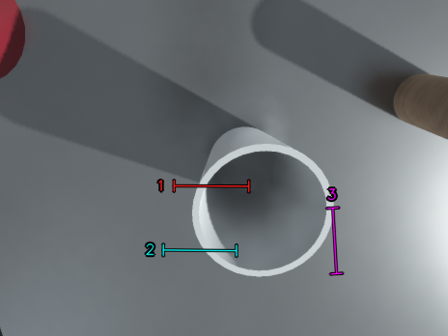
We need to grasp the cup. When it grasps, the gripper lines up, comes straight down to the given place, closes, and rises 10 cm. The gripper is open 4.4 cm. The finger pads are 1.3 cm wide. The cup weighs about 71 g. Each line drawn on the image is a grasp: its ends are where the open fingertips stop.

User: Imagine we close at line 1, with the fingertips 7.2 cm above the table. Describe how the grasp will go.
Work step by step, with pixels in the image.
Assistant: Open fingertips: (174, 185) and (248, 186)
Way in: clear.
The fingers overlap it by 4.1 cm from their tips.
Width at the pads: 0.5 cm
Once gripped, the pads press on it about 10° from head-on.
Weight: about 71 g
Center of mass: (251, 182), 3.2 cm horizontally from the middle of where it's gripped
The pads can hold that.
Answer: It's held firmly, and lifts cleanly.
